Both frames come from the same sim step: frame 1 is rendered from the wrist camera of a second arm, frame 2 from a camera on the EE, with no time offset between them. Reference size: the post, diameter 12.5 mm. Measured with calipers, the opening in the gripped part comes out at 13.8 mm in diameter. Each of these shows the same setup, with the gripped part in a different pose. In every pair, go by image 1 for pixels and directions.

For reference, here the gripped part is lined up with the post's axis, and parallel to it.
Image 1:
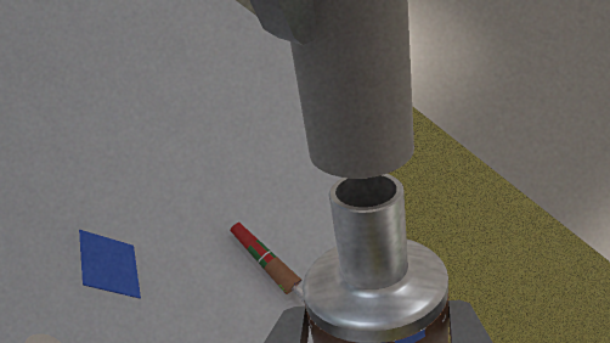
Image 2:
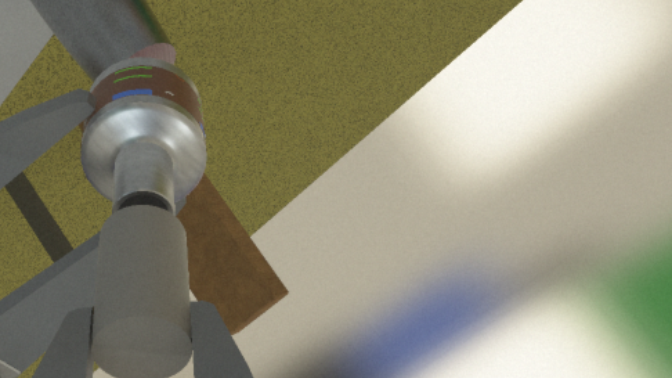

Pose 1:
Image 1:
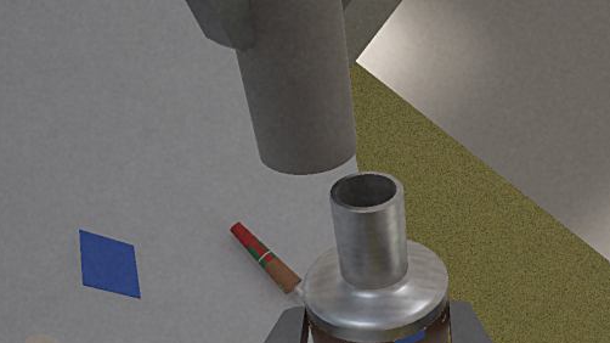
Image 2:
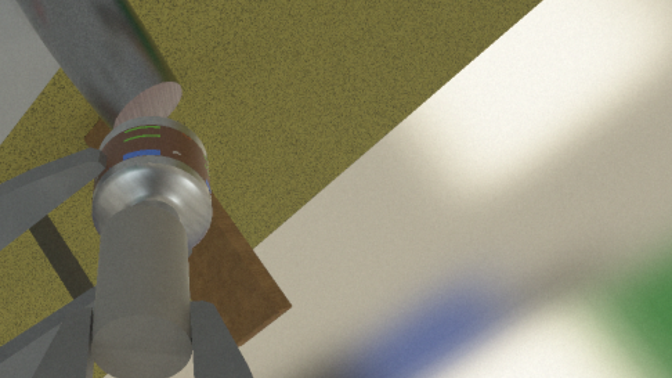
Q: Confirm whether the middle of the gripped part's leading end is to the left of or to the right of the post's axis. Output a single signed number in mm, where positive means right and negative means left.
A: -8.6
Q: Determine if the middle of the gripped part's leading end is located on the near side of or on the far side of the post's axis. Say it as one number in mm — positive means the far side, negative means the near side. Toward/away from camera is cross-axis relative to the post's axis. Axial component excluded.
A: 8.3

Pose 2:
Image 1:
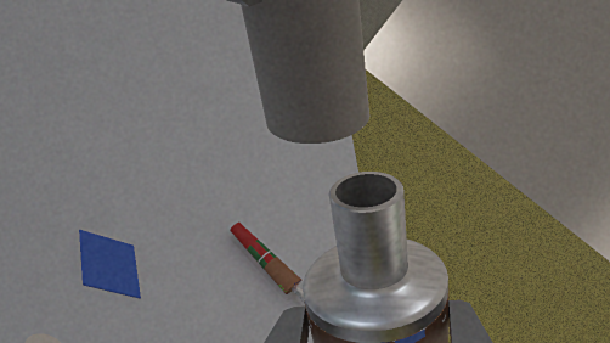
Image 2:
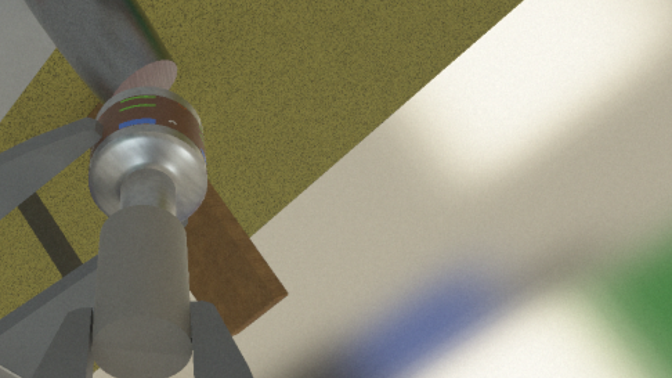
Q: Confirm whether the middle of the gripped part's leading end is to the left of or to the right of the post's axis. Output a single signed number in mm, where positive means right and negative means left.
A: -6.2
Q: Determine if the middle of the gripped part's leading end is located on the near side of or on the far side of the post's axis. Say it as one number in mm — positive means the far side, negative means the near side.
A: 6.1

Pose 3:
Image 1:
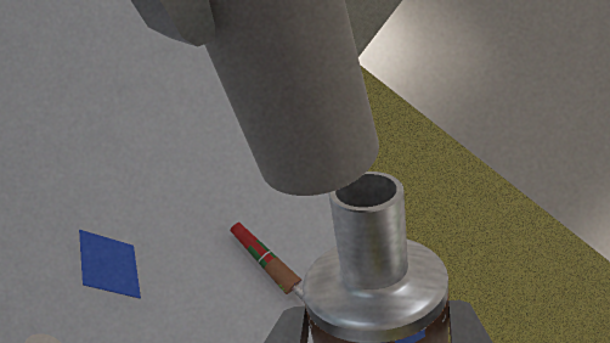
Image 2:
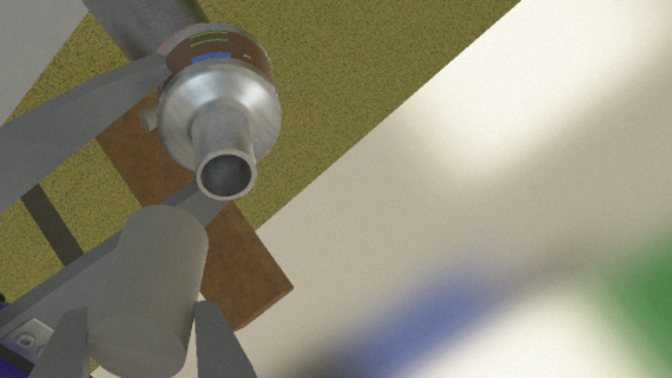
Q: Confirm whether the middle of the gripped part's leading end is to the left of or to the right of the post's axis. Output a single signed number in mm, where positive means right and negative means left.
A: -6.2
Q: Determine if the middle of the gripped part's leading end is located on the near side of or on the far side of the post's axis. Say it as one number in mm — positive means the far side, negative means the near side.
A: -11.7

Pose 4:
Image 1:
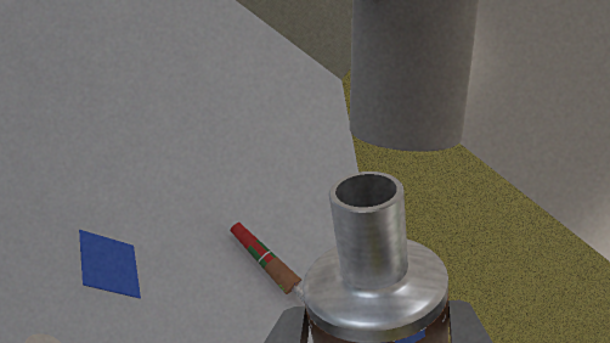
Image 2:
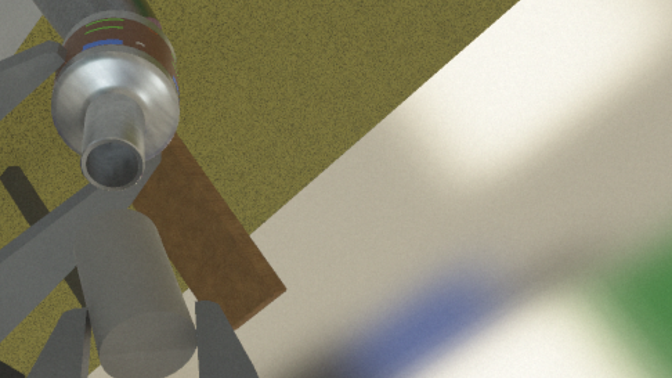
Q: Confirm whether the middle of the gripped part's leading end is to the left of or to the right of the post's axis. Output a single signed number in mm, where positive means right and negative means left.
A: 6.9
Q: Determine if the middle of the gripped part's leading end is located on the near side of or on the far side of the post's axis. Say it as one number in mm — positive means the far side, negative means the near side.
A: -5.9

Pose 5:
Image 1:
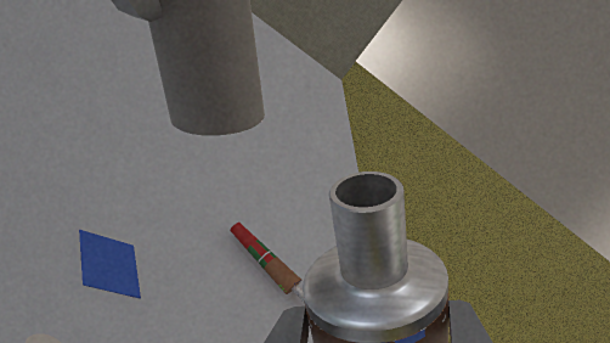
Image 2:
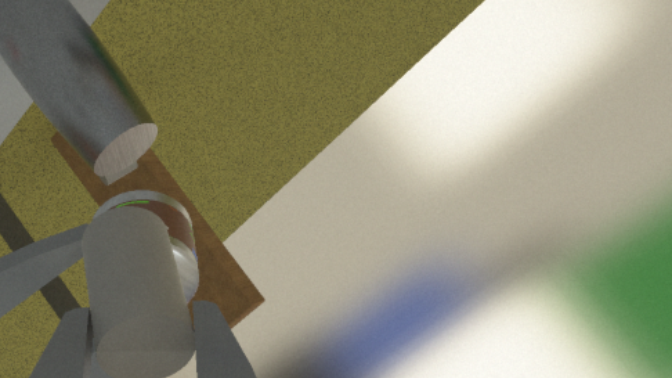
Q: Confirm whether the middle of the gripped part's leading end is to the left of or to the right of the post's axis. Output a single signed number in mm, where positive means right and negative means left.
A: -22.6
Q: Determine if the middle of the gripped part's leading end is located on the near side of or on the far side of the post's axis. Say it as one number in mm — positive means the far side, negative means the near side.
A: 25.1
